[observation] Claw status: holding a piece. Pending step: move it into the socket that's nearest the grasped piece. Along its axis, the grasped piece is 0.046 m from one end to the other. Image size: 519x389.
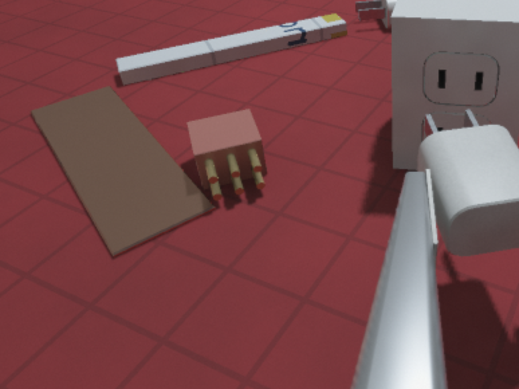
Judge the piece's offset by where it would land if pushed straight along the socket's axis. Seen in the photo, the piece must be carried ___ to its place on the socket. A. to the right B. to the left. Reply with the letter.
A

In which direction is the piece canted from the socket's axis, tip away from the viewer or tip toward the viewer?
Toward

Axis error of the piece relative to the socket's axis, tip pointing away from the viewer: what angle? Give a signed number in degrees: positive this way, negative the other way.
-4

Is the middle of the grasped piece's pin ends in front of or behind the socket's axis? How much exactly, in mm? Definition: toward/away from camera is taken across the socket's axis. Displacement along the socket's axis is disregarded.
0.3 mm behind

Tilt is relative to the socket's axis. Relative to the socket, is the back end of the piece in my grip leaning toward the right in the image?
Yes

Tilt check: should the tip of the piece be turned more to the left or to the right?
right
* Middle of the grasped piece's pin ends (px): (446, 119)
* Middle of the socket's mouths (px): (460, 80)
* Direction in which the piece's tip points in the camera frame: [-0.20, -0.63, 0.75]
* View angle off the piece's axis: 41°
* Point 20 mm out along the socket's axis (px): (457, 110)

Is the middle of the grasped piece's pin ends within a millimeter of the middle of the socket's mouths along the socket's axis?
No
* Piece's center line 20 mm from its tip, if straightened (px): (442, 157)
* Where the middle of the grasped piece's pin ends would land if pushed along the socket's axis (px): (451, 80)
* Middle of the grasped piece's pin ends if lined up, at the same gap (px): (457, 119)
